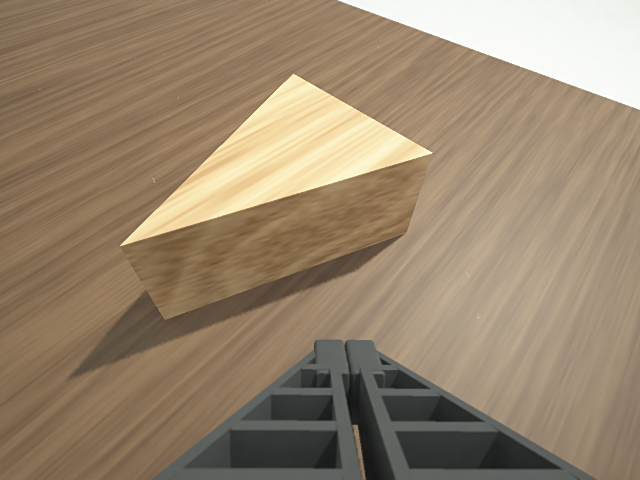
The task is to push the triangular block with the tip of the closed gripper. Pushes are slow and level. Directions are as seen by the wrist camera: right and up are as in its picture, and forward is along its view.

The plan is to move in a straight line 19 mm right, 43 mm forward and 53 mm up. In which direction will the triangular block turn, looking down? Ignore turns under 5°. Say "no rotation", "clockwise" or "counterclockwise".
counterclockwise
